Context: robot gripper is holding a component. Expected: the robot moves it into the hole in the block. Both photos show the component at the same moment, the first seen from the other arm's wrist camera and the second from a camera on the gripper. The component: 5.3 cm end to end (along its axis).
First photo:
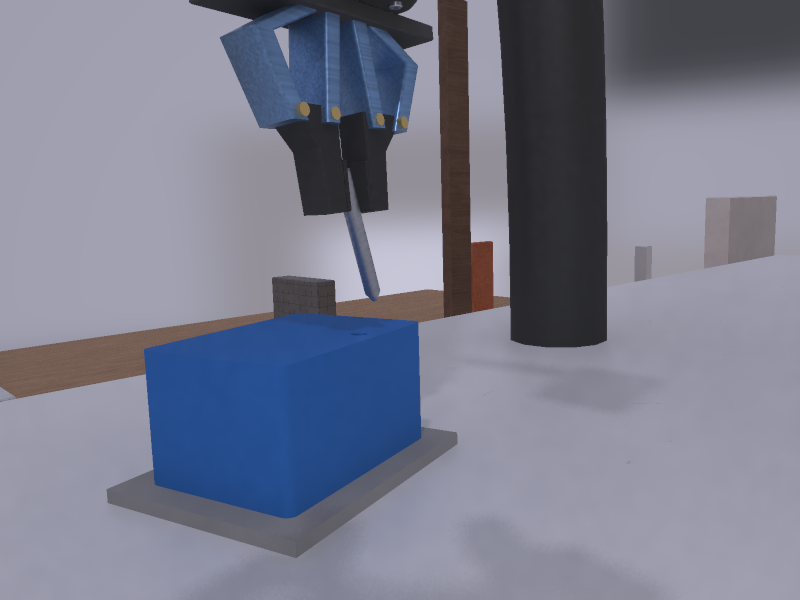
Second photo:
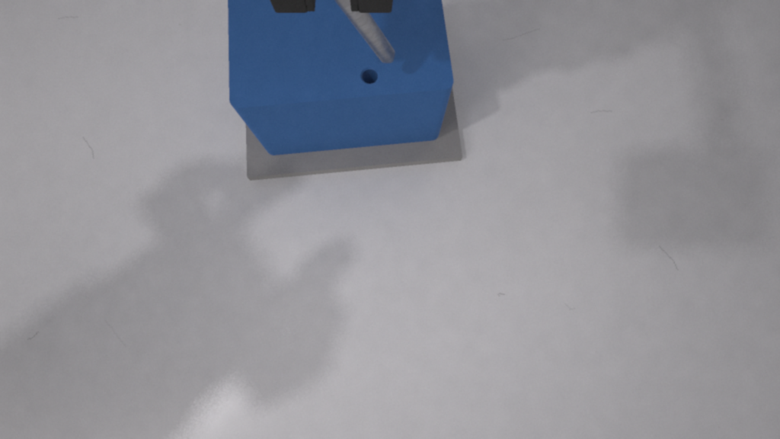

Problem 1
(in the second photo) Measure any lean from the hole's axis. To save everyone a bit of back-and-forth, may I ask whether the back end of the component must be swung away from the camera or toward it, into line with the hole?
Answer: Away

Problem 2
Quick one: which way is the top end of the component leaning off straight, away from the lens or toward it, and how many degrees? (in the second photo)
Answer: Toward the lens, 2°

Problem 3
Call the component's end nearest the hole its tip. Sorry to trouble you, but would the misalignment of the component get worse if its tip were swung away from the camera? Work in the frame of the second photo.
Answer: Yes

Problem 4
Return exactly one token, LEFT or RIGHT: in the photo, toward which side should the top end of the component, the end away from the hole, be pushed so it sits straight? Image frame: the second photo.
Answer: RIGHT

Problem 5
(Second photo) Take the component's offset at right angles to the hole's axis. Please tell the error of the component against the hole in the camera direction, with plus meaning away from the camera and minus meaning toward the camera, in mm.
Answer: -1.5 mm

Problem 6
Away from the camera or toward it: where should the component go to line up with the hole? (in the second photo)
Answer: Away from it

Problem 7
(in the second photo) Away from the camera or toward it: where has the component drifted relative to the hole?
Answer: Toward it

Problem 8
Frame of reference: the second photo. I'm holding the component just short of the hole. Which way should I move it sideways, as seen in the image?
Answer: Left.

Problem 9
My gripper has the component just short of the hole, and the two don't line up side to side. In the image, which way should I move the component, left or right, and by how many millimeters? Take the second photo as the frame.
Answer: Left, 8.3 mm

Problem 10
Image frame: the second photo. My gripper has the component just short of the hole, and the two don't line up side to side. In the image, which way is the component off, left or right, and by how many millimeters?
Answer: Right, 8.3 mm
